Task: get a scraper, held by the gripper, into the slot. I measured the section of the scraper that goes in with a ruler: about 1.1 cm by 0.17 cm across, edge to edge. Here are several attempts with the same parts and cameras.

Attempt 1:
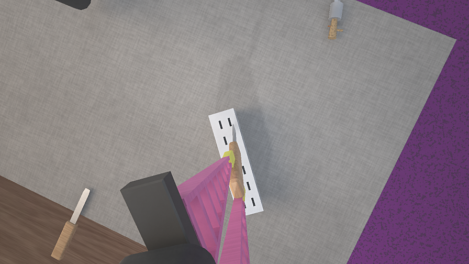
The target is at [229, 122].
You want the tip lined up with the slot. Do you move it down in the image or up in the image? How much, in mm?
Up, 6.3 mm
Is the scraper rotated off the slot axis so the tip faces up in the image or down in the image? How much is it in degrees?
Up, 21°
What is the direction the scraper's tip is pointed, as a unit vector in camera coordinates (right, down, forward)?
[-0.02, -0.38, 0.92]

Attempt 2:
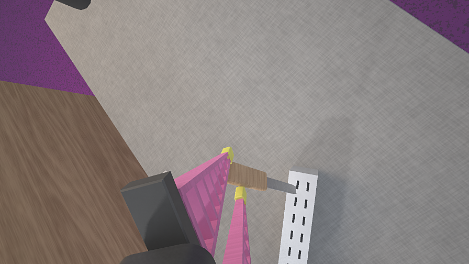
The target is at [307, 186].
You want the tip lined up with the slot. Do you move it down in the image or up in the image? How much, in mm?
Down, 1.1 mm
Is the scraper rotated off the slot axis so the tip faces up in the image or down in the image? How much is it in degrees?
Down, 18°
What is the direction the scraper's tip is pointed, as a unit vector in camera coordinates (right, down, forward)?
[0.69, 0.32, 0.66]

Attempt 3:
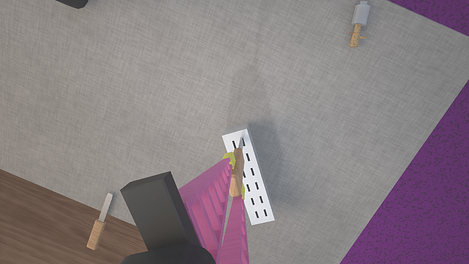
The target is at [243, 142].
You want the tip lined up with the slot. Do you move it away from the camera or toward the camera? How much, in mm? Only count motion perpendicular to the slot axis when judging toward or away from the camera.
Away, 4.0 mm
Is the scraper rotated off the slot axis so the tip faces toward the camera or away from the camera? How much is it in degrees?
0°
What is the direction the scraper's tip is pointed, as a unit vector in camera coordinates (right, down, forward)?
[0.08, -0.23, 0.97]

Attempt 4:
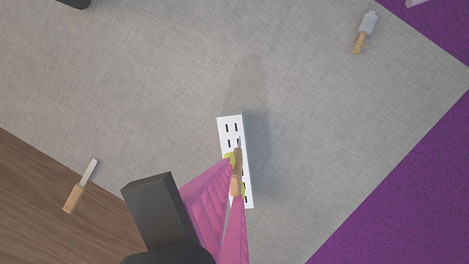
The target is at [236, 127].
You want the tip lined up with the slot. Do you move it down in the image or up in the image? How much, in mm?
Up, 14.3 mm
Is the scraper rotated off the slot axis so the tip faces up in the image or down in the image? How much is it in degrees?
0°
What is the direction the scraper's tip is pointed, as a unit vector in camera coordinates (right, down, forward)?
[0.06, -0.24, 0.97]

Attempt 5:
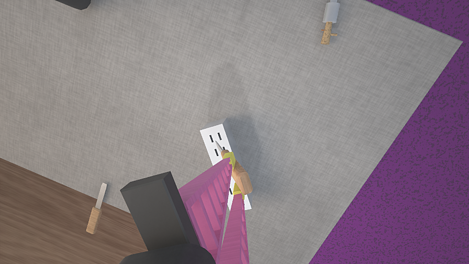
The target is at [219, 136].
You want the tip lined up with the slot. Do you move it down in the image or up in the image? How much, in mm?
Up, 2.7 mm
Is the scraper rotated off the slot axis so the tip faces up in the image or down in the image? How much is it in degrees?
Down, 5°
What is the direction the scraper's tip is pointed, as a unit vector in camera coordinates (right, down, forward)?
[-0.25, -0.18, 0.95]

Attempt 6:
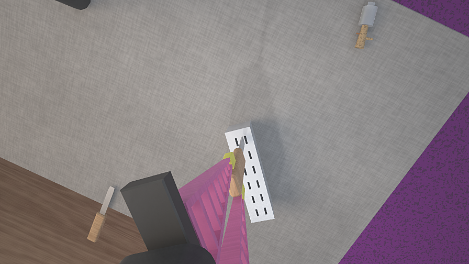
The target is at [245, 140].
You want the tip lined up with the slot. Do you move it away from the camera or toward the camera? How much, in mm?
Away, 1.4 mm
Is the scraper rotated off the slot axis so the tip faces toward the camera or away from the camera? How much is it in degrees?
0°
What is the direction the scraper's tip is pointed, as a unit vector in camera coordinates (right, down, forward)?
[0.10, -0.24, 0.97]

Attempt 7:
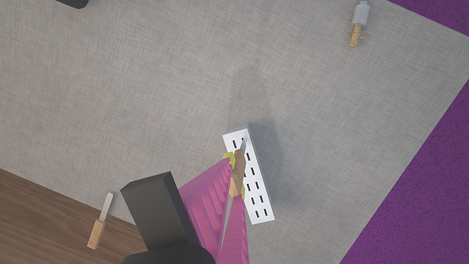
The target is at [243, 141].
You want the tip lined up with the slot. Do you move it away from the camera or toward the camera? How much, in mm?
Away, 1.1 mm
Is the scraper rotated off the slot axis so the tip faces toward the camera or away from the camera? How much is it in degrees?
Away, 1°
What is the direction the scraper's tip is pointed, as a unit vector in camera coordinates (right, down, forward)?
[0.12, -0.21, 0.97]

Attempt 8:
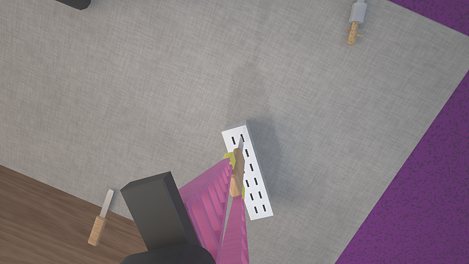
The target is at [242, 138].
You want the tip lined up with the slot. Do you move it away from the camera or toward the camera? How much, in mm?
0.0 mm
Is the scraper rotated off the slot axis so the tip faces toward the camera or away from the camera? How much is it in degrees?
0°
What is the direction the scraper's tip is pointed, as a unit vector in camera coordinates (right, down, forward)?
[0.08, -0.23, 0.97]
